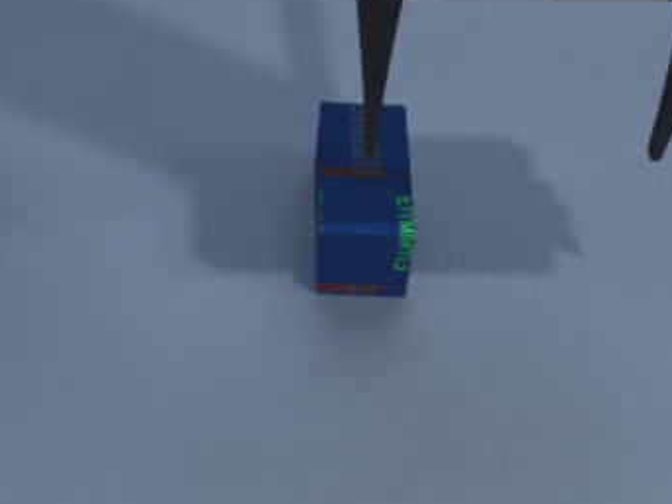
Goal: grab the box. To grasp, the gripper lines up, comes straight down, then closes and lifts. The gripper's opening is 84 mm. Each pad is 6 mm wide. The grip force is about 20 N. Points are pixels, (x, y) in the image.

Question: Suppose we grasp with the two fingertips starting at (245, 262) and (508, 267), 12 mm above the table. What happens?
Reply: It's held firmly, and lifts cleanly.
